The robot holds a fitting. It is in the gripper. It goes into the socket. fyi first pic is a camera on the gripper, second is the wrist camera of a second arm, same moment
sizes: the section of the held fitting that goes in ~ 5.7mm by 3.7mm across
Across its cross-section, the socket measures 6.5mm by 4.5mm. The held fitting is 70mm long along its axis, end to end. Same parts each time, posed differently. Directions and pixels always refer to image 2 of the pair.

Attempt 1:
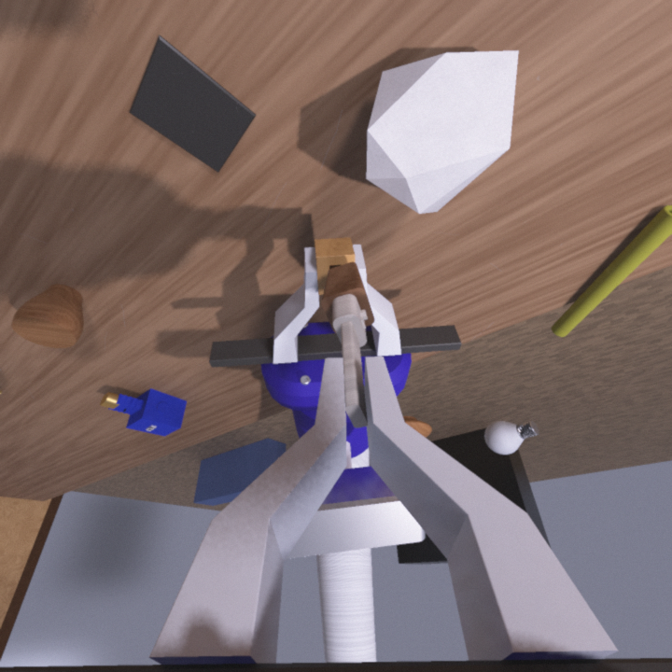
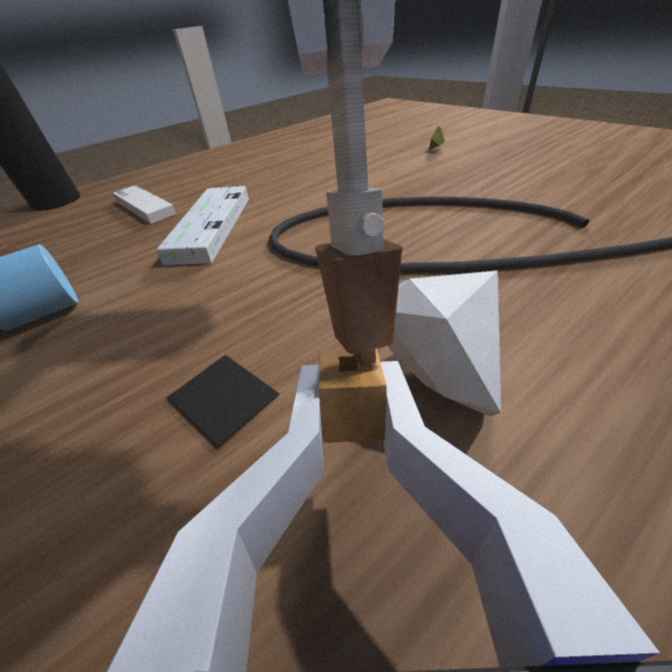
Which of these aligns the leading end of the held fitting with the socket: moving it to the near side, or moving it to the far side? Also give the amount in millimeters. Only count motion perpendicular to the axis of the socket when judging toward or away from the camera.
Near side, 1.1 mm

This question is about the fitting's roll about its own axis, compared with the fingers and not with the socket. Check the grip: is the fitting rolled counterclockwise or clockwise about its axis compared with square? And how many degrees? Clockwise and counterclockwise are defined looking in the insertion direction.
Counterclockwise, 17.6 deg

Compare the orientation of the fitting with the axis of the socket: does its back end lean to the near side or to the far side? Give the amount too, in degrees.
Near side, 0.3 deg

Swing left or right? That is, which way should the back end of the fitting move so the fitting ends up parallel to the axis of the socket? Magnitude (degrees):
Right, 3.5 deg
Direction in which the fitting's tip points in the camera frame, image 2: [0.10, 0.89, 0.45]

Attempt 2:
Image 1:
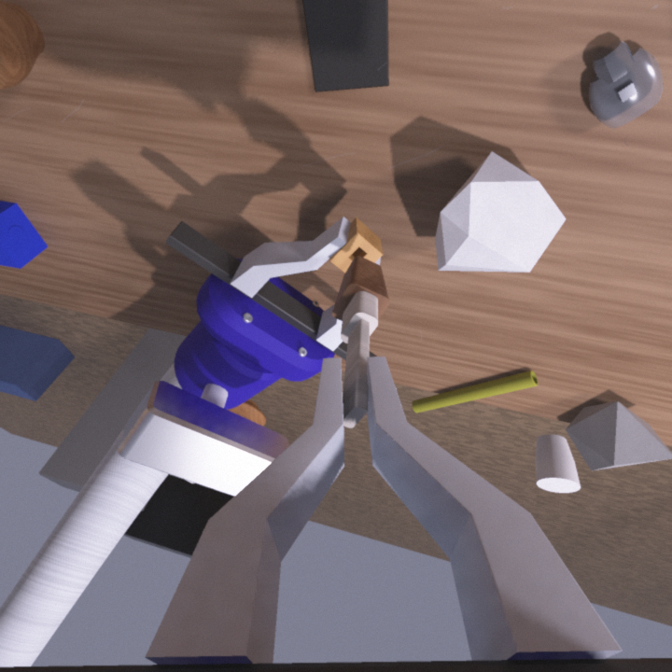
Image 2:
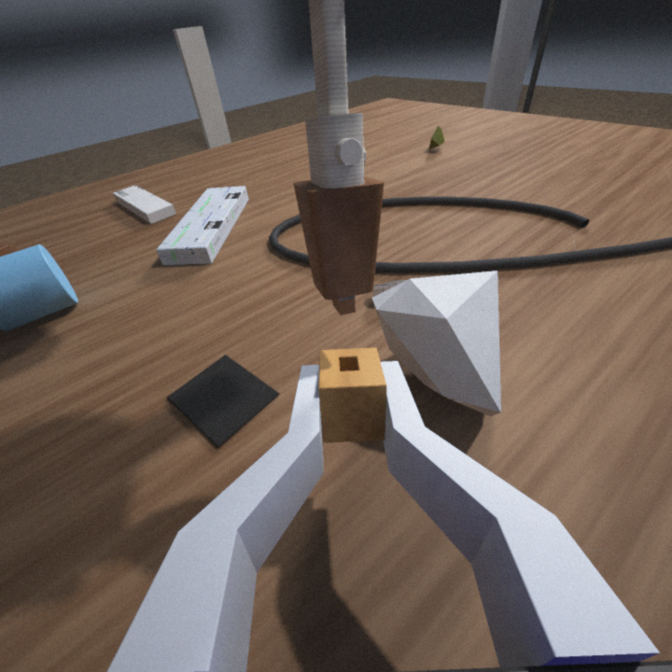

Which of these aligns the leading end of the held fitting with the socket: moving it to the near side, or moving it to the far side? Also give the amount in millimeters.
Near side, 3.1 mm

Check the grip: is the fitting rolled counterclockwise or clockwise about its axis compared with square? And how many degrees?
Clockwise, 26.8 deg

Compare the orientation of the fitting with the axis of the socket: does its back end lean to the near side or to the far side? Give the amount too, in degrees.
Near side, 3.9 deg

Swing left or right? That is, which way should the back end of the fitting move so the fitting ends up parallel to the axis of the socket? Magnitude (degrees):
Right, 1.6 deg
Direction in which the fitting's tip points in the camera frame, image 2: [0.07, 0.86, 0.51]

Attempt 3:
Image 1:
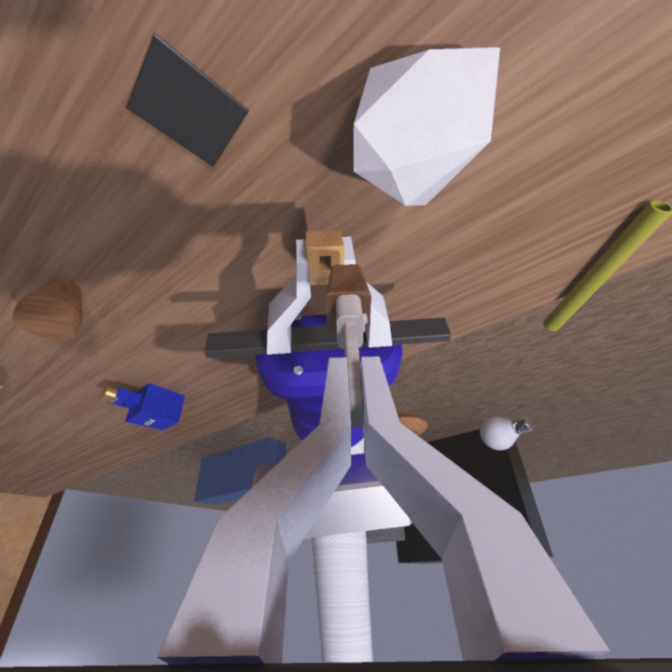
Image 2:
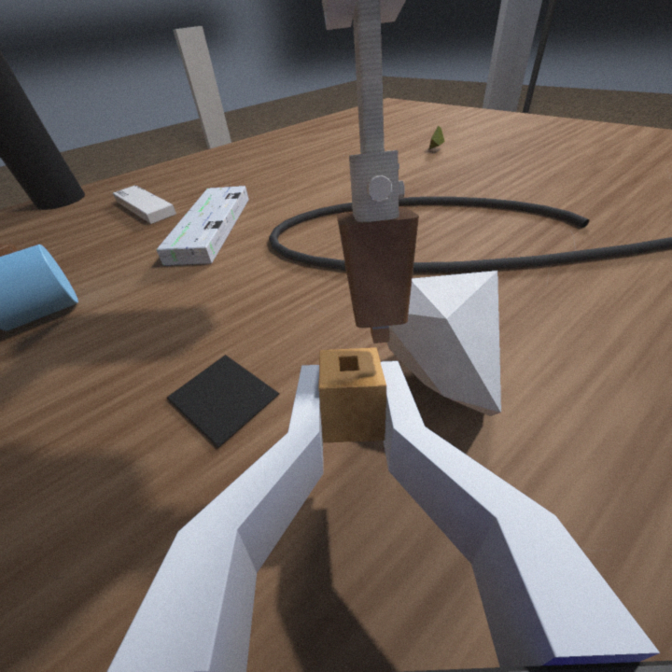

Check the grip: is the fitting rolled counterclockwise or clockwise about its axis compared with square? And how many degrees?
0.0 deg

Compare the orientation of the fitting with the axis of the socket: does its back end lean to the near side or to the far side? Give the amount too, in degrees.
Near side, 0.4 deg

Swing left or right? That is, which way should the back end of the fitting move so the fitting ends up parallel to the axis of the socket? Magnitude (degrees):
Right, 3.4 deg
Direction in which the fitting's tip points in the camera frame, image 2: [0.10, 0.89, 0.45]

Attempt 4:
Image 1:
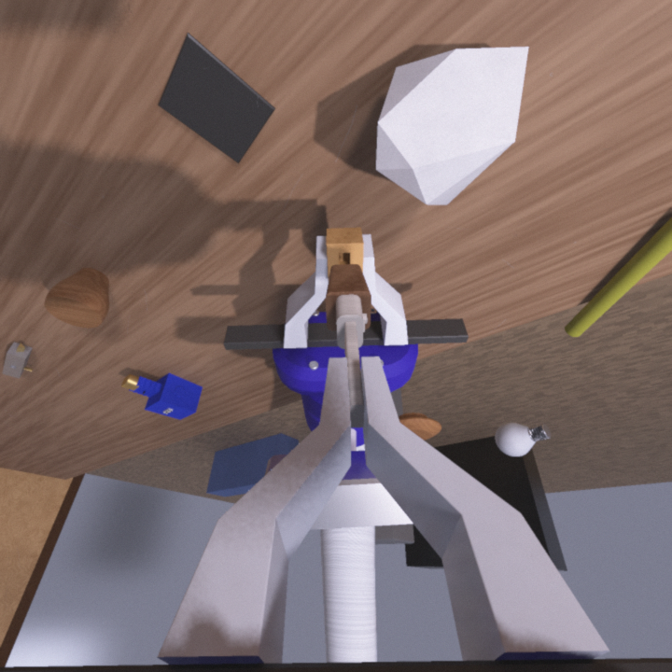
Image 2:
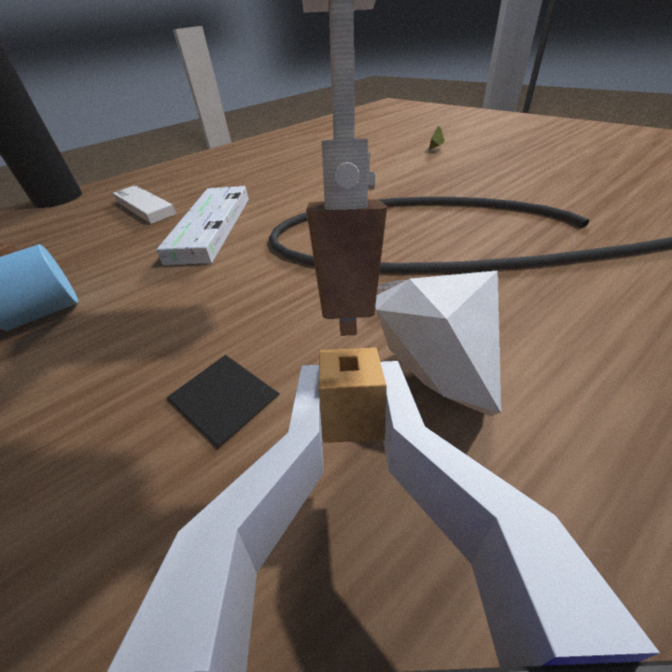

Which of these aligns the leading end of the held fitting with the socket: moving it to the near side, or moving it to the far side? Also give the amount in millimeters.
0.0 mm

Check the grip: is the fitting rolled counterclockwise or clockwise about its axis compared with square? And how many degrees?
0.0 deg

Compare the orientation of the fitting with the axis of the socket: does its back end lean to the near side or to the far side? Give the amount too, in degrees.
0.0 deg

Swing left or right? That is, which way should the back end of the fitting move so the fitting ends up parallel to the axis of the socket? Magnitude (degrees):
0.0 deg
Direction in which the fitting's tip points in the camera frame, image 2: [0.04, 0.89, 0.45]
